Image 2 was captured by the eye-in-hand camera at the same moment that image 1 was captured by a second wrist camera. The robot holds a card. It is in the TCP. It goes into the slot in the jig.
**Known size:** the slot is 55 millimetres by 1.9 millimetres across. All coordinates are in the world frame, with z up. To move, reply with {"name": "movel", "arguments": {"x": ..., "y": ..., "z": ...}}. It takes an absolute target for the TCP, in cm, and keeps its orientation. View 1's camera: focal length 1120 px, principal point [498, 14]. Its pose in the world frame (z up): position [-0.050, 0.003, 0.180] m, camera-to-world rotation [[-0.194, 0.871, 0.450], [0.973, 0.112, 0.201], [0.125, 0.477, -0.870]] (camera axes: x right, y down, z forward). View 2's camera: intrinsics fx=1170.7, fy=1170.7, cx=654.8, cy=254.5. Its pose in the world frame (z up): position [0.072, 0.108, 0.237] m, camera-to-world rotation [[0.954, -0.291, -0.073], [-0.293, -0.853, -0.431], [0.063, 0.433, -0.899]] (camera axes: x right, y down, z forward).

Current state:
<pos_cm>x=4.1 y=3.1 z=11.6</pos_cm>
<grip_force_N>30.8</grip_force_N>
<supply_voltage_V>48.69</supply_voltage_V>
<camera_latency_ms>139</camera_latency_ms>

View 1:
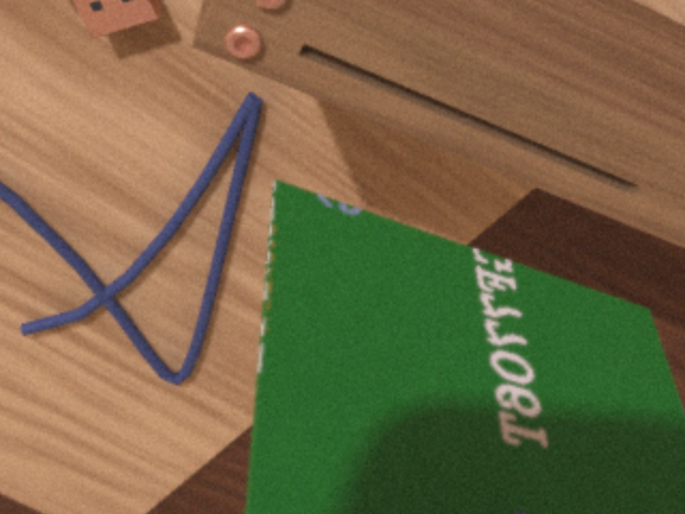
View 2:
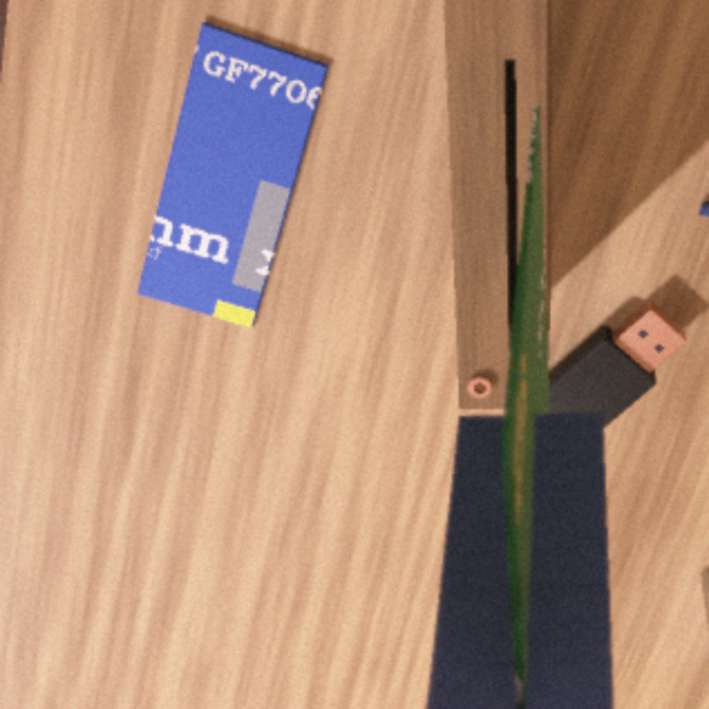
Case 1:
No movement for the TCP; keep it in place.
{"name": "movel", "arguments": {"x": 4.1, "y": 3.1, "z": 11.6}}
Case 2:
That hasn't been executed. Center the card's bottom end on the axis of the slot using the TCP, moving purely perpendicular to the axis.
{"name": "movel", "arguments": {"x": 3.6, "y": 3.3, "z": 11.6}}
